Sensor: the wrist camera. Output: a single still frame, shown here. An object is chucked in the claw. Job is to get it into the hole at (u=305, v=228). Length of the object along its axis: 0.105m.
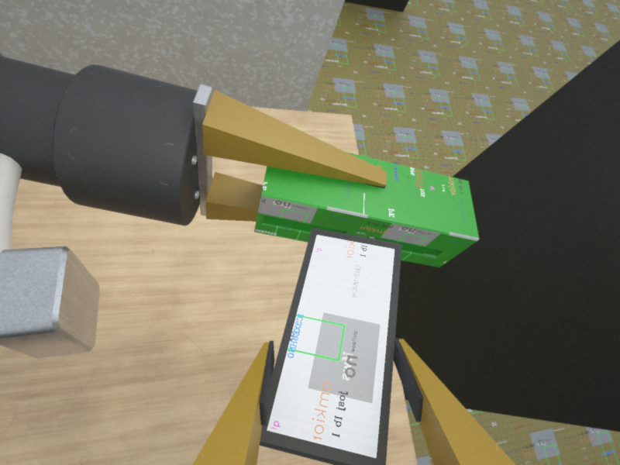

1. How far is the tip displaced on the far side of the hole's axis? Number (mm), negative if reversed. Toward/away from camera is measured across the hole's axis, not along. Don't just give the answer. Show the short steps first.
Tip at (355, 238), hole at (305, 228)
Gap along the axis ≈ 13.3 mm
Pushed straight in, it lands at (356, 218)
Its miss has a component of 13.4 px nearer to the camera
Scale that way ≈ 0.89 px/mm
Offset = 13.4 / 0.89 = 15.1 mm
Answer: -15.1
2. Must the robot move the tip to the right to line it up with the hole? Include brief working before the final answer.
Tip at (355, 238), hole at (305, 228)
Gap along the axis ≈ 13.3 mm
Pushed straight in, it lands at (356, 218)
Its miss has a component of 50.1 px to the right
Scale that way ≈ 1.7 px/mm
Offset = 50.1 / 1.7 = 29.5 mm
Answer: No
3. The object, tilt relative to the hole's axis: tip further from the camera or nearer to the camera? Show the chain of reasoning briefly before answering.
If it were straight, the object would be seen about 60° from end-on
It's seen about 54° from end-on
Its back end leans 60 - 54 = 6° nearer to the camera, so its tip points further from the camera
Answer: Further
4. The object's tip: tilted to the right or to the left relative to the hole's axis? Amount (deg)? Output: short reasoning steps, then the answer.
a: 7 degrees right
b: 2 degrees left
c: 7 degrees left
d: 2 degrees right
Tip at (355, 238)
50 mm back along its center line: (341, 323)
If it were straight, that would be at (353, 329)
The difference has a component of 13.7 px to the left
At about 2.13 px/mm, that's 13.7 / 2.13 = 6.4 mm
Its back end leans asin(6.4 / 50) = 7° that way, so its tip points to the right
Answer: a
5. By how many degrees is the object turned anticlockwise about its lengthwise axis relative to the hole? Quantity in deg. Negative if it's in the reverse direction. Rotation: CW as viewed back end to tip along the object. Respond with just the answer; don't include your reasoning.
14
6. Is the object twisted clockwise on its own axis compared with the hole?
No
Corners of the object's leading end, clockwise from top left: (314, 227), (399, 243), (397, 249), (313, 233)
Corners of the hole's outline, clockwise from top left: (264, 216), (347, 232), (342, 239), (262, 224)
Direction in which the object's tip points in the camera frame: [0.21, -0.78, 0.58]
